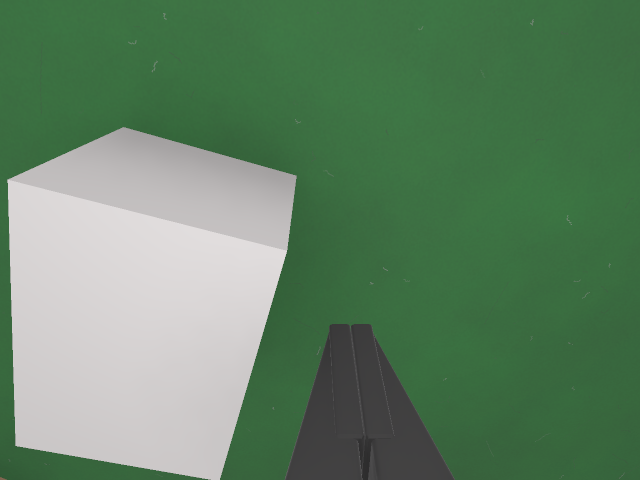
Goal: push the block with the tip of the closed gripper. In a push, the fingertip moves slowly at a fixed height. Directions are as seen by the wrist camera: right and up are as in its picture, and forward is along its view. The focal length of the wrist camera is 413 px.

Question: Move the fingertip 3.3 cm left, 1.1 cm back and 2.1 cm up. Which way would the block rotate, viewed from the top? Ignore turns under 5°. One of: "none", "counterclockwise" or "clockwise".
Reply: counterclockwise

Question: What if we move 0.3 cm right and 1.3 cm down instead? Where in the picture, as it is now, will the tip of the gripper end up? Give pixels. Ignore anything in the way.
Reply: [359, 397]

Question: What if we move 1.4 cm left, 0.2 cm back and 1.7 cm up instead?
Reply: [297, 290]

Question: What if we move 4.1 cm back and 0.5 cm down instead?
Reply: [365, 445]

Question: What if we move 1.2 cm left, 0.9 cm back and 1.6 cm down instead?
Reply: [301, 425]

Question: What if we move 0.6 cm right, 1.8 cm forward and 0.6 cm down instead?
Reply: [364, 356]

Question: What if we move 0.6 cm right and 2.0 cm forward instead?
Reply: [363, 334]
